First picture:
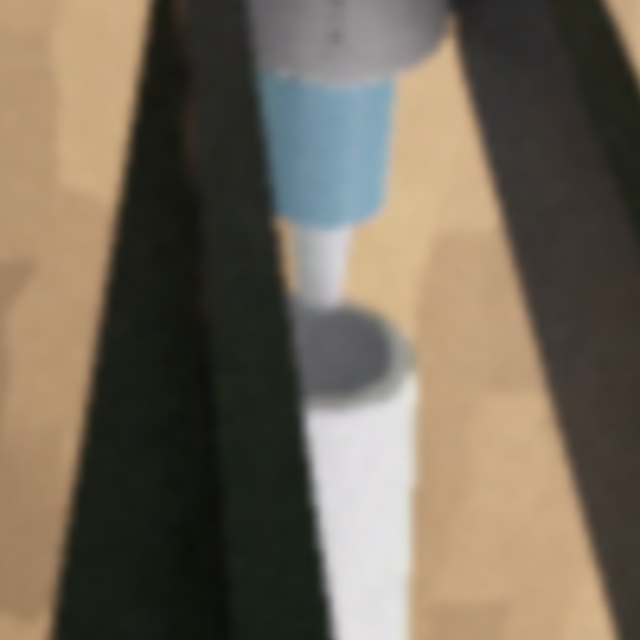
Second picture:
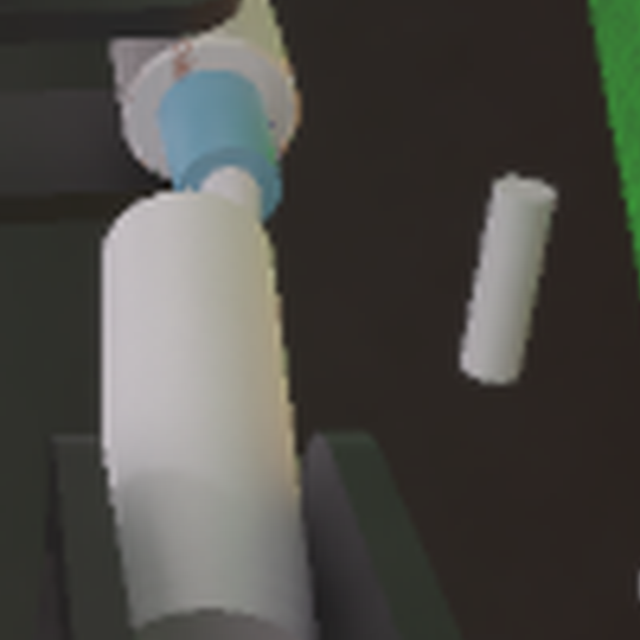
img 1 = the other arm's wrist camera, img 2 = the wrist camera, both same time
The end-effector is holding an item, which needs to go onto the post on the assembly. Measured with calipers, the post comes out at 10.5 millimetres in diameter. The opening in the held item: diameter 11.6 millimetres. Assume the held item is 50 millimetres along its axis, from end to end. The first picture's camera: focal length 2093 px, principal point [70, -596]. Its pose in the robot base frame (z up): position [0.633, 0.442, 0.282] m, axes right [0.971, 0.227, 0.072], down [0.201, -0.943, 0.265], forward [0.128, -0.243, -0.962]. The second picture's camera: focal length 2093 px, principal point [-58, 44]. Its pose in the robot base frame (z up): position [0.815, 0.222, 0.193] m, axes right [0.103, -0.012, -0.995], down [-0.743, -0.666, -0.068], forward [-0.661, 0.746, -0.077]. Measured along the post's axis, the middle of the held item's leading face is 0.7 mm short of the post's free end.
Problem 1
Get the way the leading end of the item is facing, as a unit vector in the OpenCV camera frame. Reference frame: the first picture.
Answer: [0.01, -0.99, -0.16]
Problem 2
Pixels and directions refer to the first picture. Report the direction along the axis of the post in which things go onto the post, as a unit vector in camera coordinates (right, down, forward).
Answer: [0.00, -0.97, -0.24]
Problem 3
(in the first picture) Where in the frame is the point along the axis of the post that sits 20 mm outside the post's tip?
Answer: [309, 522]
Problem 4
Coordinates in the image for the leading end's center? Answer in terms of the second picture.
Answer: [186, 259]
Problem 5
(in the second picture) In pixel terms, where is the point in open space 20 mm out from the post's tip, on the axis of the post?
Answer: [275, 390]
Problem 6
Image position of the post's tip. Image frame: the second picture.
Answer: [241, 247]
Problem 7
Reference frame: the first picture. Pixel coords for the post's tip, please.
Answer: [318, 295]
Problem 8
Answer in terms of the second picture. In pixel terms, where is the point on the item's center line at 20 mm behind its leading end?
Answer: [194, 404]
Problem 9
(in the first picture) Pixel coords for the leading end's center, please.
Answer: [313, 347]
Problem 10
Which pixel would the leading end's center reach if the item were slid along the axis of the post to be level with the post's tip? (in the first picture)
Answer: [313, 339]
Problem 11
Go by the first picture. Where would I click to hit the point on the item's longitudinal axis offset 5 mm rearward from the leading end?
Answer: [311, 410]
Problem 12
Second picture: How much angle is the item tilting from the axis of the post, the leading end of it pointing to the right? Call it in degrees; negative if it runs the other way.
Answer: 4
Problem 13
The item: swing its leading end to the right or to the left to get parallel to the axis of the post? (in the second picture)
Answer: left
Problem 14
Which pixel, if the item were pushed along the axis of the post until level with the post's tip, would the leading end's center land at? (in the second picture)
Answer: [185, 254]
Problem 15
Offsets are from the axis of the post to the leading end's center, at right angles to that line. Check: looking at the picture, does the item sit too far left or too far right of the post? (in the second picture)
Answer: Too far left
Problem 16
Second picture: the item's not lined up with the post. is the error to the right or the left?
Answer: to the left
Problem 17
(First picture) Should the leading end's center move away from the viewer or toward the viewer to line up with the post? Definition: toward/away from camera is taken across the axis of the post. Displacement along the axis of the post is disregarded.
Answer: away
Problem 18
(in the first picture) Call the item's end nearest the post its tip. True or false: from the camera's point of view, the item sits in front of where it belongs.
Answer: True
